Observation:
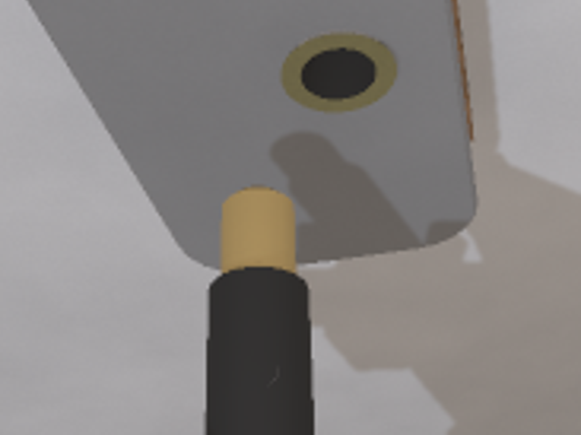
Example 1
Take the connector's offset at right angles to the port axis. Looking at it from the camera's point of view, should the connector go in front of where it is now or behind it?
front

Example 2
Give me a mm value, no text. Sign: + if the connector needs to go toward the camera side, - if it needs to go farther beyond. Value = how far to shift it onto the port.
5

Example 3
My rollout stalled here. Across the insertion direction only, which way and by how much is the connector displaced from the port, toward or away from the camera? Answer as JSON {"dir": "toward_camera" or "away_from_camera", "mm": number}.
{"dir": "away_from_camera", "mm": 5}

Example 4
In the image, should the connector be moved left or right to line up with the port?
Right

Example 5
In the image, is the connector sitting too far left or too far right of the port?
Left

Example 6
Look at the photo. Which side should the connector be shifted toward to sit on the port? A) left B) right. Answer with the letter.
B
